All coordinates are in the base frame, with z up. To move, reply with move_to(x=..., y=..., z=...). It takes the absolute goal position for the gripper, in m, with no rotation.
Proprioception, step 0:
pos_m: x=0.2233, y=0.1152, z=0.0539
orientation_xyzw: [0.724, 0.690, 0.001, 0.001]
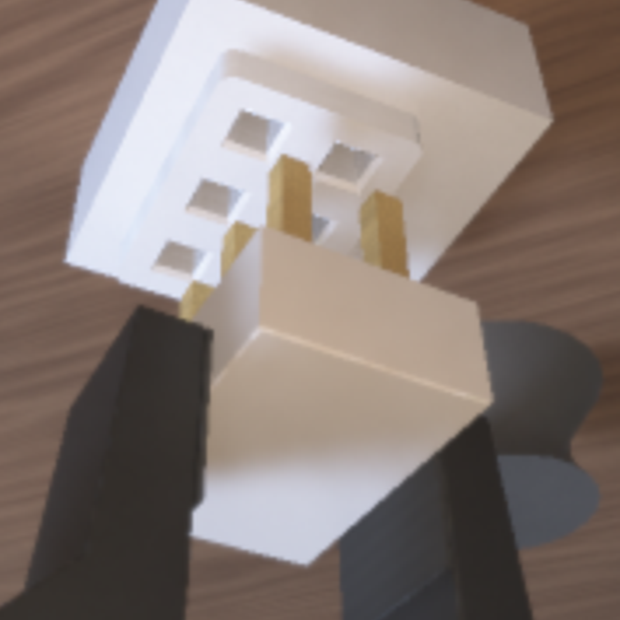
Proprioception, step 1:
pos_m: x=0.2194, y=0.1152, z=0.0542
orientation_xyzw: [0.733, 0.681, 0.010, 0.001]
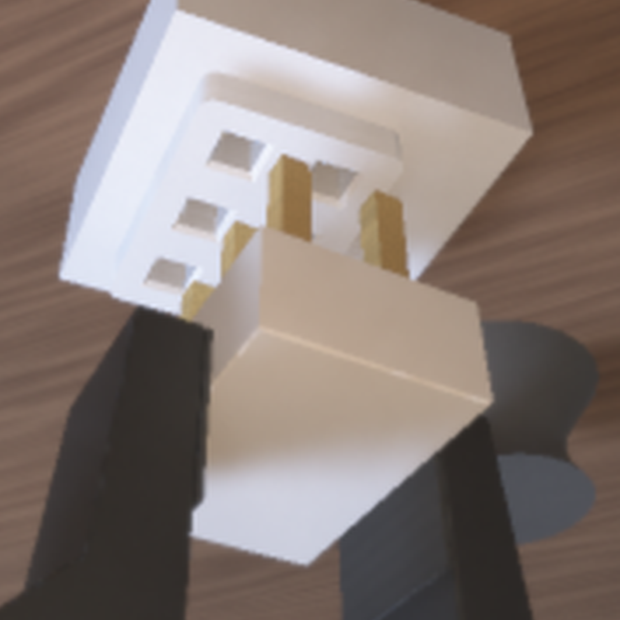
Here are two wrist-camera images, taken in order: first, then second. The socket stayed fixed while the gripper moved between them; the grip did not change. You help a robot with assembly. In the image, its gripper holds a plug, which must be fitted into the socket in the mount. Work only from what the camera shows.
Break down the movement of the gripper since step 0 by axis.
x=-0.0039, y=0.0000, z=0.0003

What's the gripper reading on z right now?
0.0542 m
